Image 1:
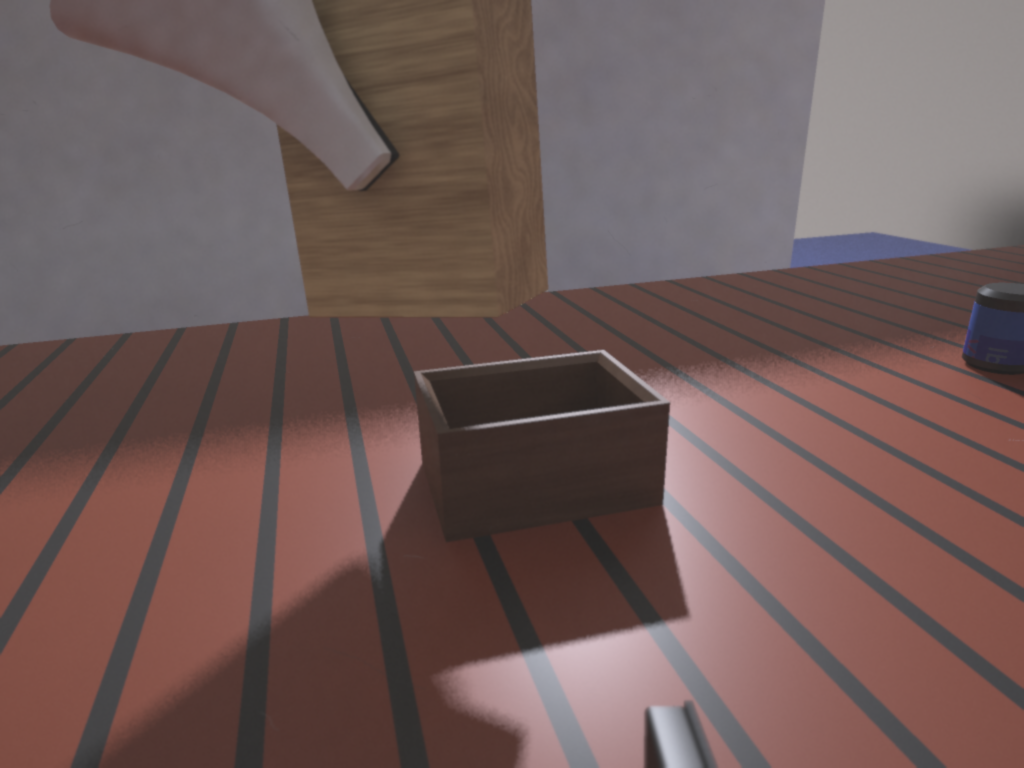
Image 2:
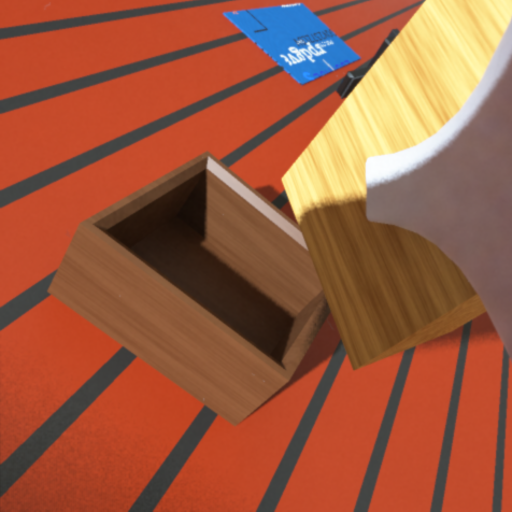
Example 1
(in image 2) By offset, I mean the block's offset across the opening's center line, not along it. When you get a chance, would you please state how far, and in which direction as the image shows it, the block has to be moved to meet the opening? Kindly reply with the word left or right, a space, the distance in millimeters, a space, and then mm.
left 24 mm
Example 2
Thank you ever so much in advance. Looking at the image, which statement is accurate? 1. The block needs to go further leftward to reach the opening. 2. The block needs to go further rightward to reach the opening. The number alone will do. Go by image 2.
1
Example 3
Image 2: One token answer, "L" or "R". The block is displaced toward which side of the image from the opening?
R
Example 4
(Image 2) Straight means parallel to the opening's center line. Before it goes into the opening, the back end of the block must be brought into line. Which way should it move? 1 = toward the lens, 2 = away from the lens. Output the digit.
2
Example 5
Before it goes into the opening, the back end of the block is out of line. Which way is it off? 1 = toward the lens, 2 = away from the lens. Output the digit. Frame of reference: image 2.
1
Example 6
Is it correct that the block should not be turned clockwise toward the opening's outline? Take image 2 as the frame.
Yes
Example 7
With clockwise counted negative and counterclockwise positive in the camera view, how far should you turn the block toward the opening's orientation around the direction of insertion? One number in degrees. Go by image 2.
+36.0°
